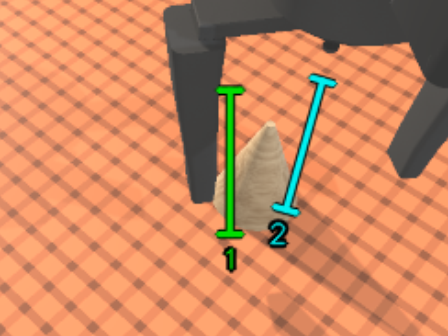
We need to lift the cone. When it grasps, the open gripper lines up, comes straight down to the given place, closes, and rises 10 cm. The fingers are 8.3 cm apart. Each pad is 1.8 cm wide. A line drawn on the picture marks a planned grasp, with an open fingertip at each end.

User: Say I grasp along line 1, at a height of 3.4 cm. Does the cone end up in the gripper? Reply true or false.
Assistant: false
